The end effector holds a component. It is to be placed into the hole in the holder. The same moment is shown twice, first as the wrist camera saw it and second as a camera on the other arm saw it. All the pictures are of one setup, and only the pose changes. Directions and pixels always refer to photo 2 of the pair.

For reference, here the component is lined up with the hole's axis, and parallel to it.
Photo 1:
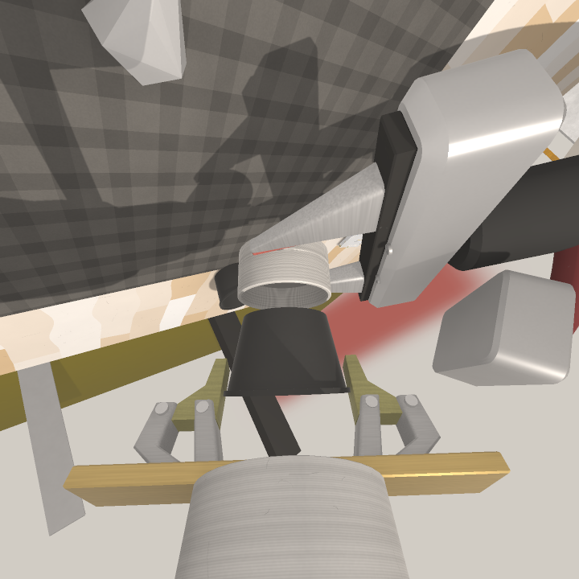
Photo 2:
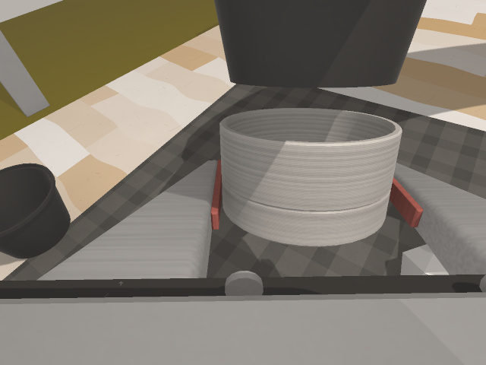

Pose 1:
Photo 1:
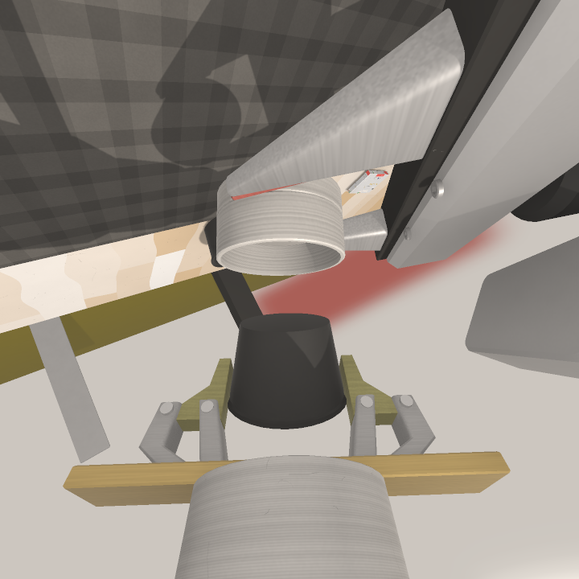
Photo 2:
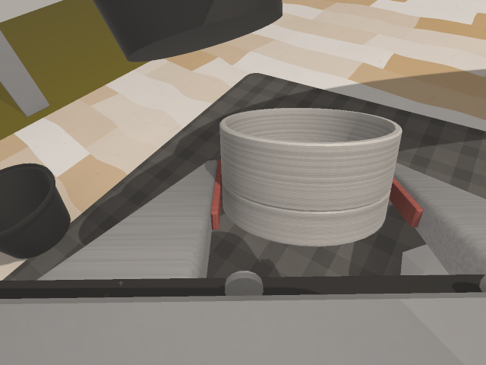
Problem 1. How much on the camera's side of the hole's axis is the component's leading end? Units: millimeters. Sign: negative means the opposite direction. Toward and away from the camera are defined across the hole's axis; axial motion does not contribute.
-3.0
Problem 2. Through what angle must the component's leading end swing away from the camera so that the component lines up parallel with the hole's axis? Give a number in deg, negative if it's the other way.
2
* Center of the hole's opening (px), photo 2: (306, 121)

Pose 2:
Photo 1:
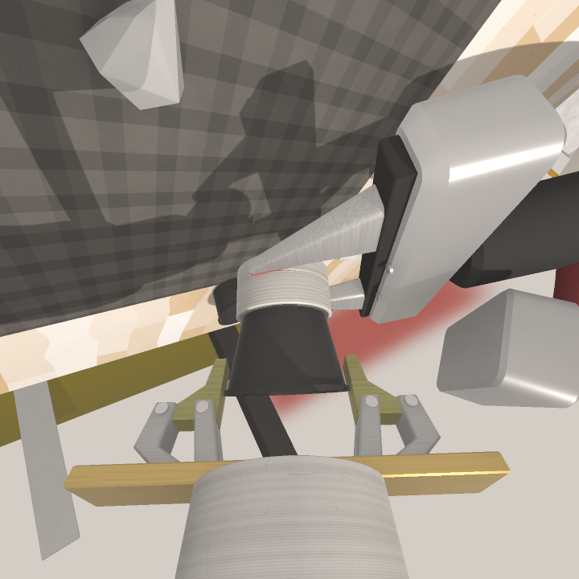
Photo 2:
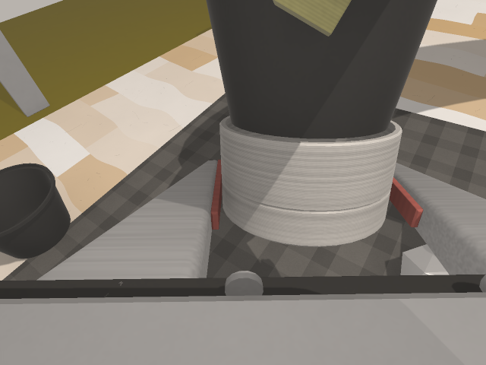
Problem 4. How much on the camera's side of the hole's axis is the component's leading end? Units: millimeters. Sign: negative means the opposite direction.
0.0
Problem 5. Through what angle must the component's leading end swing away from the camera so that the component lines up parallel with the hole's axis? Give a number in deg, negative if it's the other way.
0
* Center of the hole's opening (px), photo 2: (306, 121)

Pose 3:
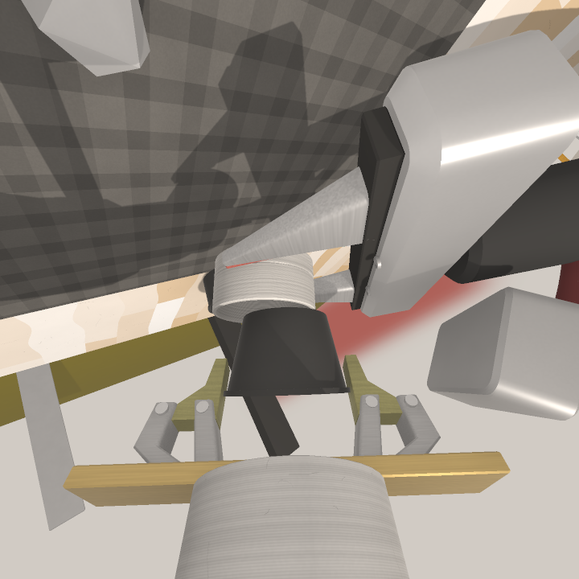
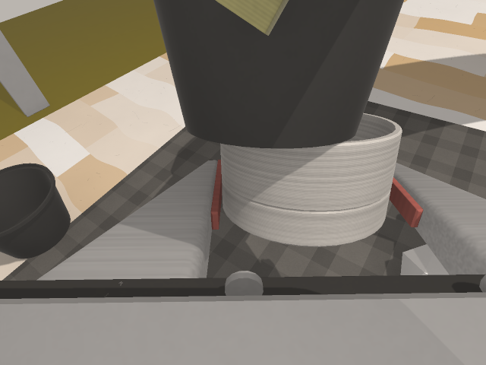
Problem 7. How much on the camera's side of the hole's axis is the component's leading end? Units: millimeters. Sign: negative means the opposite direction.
8.8
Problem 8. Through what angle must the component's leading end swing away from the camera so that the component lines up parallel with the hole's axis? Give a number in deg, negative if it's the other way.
0
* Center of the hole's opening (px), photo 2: (306, 121)
